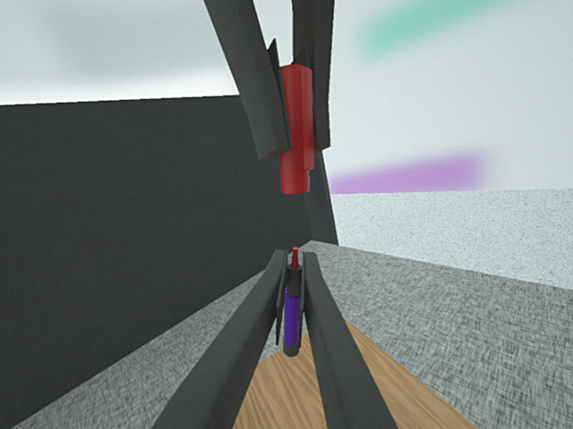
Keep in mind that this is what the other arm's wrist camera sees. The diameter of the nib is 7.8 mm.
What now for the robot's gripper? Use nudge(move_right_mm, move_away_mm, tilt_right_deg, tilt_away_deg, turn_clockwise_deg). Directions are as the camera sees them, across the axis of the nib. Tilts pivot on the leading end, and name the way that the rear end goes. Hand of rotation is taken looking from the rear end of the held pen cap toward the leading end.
nudge(1.1, -2.2, 5, -8, 0)
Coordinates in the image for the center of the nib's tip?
[295, 248]
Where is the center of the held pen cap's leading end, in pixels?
[295, 191]
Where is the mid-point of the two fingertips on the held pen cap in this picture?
[294, 153]
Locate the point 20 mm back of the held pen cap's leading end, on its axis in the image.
[293, 144]
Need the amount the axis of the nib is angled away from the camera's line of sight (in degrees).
60.1
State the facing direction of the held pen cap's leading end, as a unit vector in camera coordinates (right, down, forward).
[0.06, 0.96, 0.27]
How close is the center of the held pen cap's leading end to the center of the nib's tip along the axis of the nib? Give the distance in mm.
27.6 mm
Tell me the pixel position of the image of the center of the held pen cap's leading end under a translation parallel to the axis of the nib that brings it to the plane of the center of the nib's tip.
[293, 246]
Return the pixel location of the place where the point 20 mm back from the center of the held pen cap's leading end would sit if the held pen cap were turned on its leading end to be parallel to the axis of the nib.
[297, 144]
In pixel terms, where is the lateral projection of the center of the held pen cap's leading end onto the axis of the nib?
[297, 193]
